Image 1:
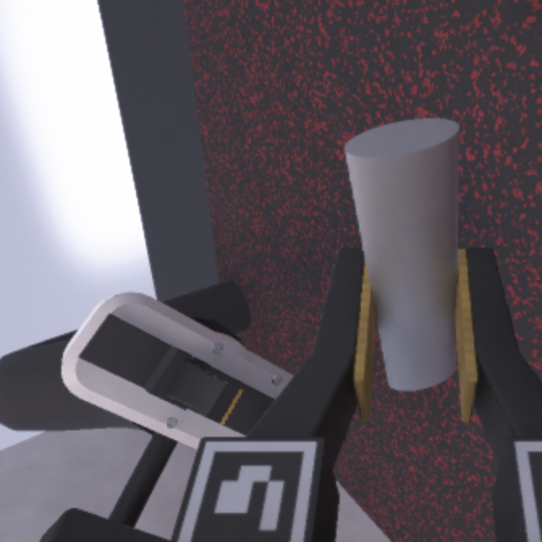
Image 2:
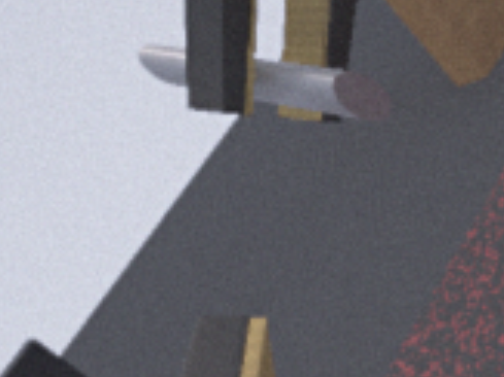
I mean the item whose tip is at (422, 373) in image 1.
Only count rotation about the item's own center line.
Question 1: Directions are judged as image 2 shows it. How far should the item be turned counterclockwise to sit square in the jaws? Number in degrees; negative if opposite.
16

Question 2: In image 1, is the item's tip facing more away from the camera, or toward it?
away
